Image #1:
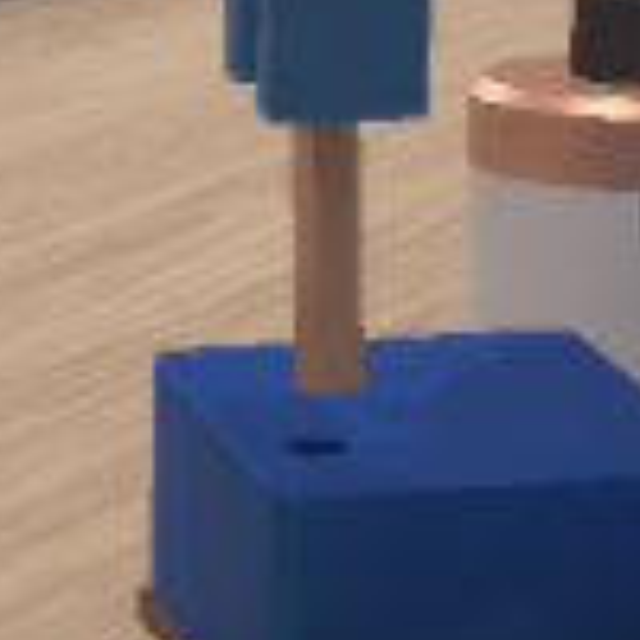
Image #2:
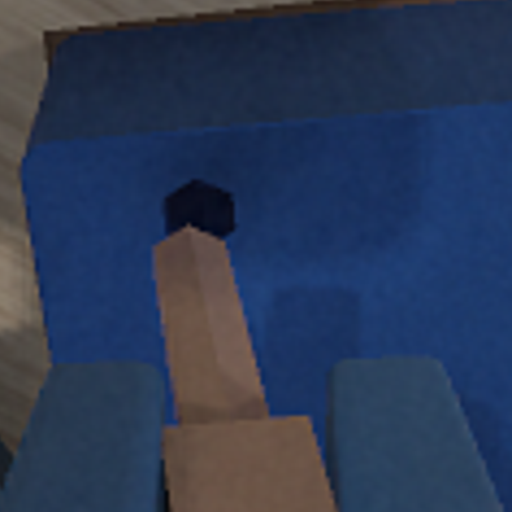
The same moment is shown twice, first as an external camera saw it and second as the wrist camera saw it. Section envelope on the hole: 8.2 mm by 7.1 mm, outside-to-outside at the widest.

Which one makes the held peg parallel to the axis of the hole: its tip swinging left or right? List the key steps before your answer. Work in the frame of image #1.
Tip at (330, 387)
30 mm back along its center line: (325, 124)
If it were straight, that would be at (336, 129)
The difference has a component of 11.0 px left
At about 8.88 px/mm, that's 11.0 / 8.88 = 1.2 mm
Its rear end leans asin(1.2 / 30) = 2° that way, so its tip points right
Answer: Left

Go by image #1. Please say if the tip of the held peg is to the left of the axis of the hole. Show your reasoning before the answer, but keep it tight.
Tip at (330, 387), hole at (315, 446)
Gap along the axis ≈ 7.3 mm
Pushed straight in, it lands at (328, 448)
Its miss has a component of 13.4 px right
Scale that way ≈ 8.68 px/mm
Offset = 13.4 / 8.68 = 1.5 mm
Answer: No

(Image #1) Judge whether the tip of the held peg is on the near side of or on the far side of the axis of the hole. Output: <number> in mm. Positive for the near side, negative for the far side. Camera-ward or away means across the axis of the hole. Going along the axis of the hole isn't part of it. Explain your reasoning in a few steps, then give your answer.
Image #1: tip at (330, 387), hole at (315, 446)
Image #2: tip at (189, 262), hole at (199, 214)
Let g be the gap along the axis, d the offset away from image #1's camera, and s the offset to the right in image #1
s ≈ 1.5 mm
In image #1 it looks 6.8 mm out along the axis: 0.96 g + 0.29 d = 6.8
In image #2 it looks -0.7 mm across the axis (right is positive): 0.99 d - 0.14 s = -0.7
Solving: g = 7.2 mm, d = -0.5 mm
Answer: +0.5

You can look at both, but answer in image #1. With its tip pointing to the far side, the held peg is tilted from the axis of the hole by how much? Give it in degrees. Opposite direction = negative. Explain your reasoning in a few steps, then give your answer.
If it were straight, the held peg would be seen about 74° from end-on
It's seen about 81° from end-on
Its rear end leans 81 - 74 = 7° to the far side, so its tip points to the near side
Answer: -7
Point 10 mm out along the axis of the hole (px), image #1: (317, 363)
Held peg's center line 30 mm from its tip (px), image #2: (225, 435)
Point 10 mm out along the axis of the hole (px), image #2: (197, 262)
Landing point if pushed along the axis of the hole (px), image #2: (191, 227)

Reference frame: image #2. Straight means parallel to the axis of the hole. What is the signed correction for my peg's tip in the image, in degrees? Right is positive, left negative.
7°

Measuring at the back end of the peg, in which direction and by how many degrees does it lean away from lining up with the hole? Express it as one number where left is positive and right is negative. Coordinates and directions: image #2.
-7°
